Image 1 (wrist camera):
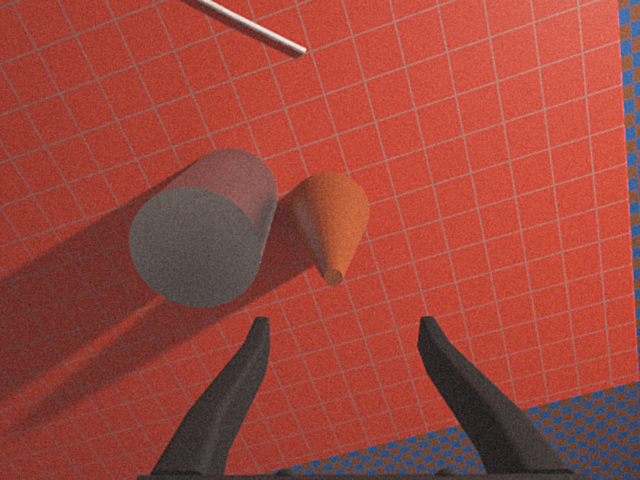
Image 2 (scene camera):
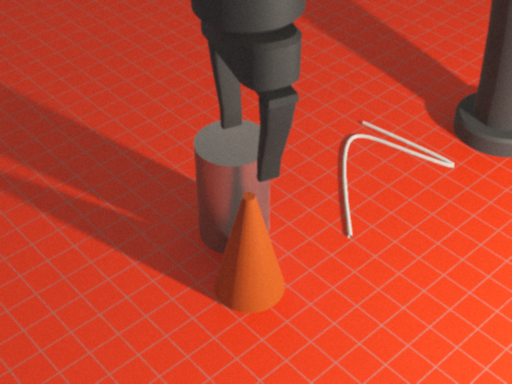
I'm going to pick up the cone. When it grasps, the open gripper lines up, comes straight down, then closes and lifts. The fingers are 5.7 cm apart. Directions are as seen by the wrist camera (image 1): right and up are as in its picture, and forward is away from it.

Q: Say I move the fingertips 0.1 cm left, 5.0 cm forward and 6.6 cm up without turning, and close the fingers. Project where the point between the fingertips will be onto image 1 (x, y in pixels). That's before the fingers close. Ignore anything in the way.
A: [337, 179]

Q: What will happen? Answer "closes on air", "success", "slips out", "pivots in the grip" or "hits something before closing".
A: closes on air

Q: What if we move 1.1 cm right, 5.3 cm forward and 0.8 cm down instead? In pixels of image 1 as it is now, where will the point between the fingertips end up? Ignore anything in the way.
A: [360, 327]

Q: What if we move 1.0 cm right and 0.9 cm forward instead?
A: [366, 328]
